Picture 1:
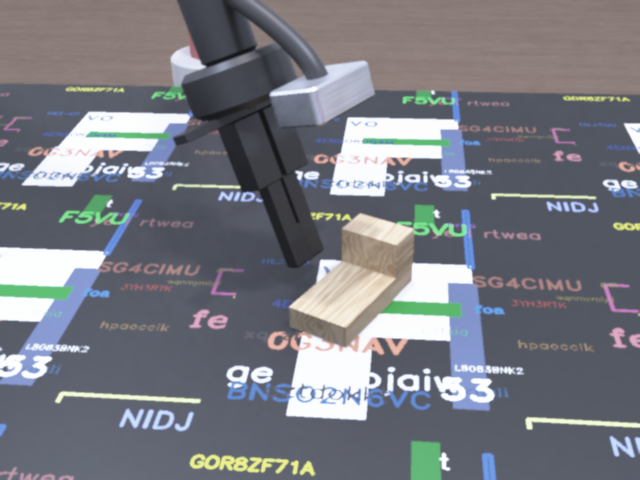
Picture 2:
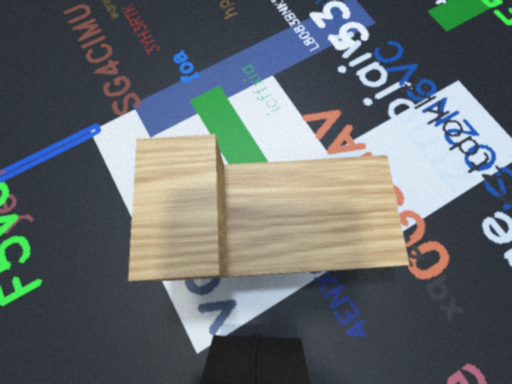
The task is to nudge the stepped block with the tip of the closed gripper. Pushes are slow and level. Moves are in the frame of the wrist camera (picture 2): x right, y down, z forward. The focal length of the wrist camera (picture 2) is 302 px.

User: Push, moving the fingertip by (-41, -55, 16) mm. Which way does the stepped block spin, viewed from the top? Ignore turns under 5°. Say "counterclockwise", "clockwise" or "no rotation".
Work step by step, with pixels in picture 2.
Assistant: The push goes from (256, 347) to (154, 190).
In picture 2, it goes mostly up.
The center of mass is at (252, 216).
The push's line passes left of the center of mass.
Pushing up, left of the center of mass, turns it clockwise.
Answer: clockwise
